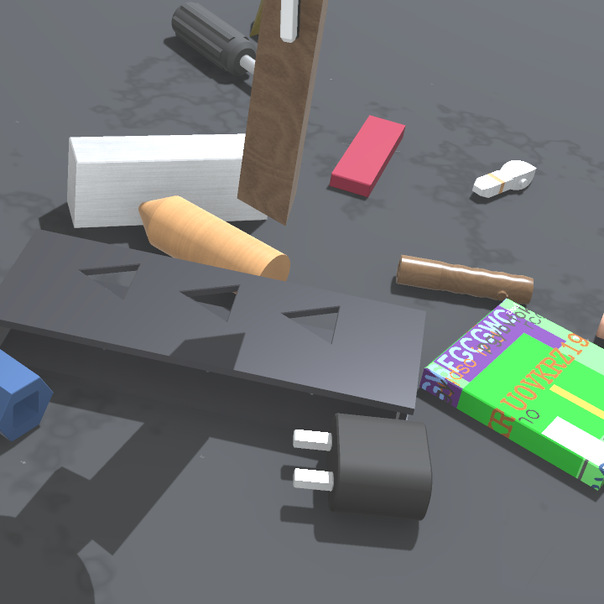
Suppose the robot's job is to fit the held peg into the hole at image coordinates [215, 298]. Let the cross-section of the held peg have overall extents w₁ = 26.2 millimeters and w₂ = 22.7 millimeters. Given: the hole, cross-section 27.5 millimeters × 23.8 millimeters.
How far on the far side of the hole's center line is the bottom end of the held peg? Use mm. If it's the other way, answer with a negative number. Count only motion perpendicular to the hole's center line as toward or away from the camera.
-3.1
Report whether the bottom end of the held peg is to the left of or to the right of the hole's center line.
right
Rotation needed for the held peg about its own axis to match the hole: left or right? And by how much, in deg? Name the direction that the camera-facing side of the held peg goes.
0°
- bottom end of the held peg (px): (272, 205)
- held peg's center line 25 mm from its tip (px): (281, 152)
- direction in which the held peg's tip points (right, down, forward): [-0.15, 0.79, 0.59]
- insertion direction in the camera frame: [-0.15, 0.79, 0.59]
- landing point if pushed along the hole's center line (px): (256, 309)
